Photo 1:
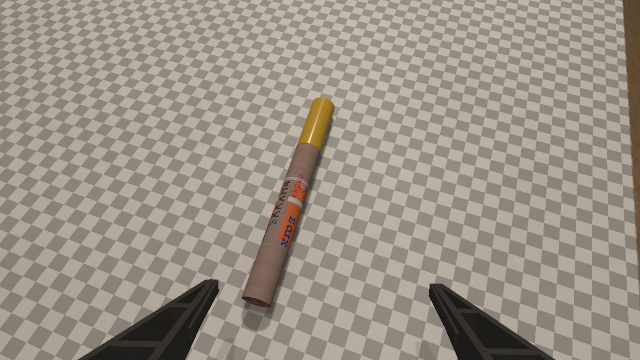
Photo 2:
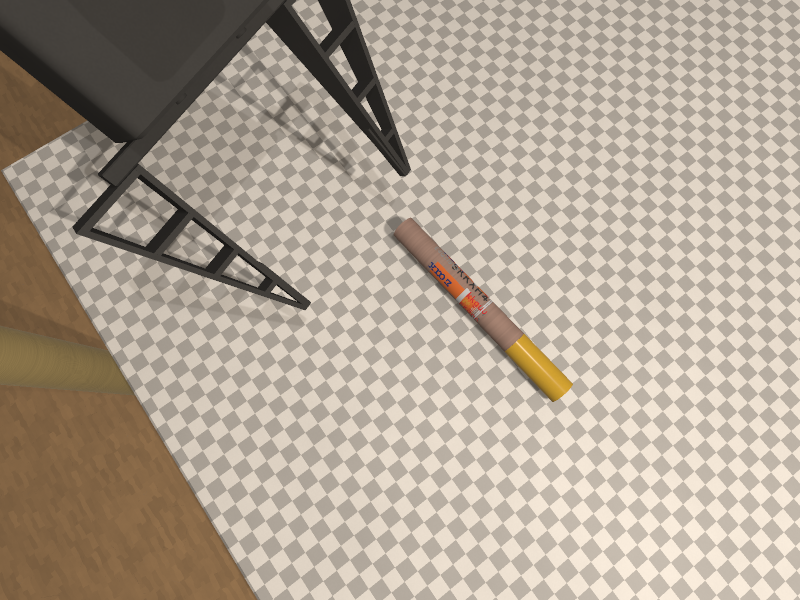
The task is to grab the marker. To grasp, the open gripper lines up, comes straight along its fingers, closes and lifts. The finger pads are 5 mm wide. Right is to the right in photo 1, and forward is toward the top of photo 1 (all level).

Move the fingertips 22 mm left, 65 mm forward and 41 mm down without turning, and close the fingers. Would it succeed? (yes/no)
no
